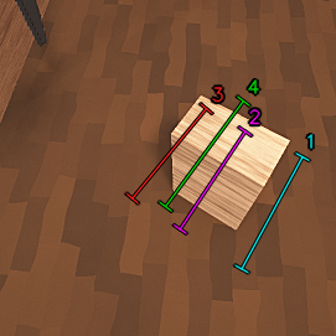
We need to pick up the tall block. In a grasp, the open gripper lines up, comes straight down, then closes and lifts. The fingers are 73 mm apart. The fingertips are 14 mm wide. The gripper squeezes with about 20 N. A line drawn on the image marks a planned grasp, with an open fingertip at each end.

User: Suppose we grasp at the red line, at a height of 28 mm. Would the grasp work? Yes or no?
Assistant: No
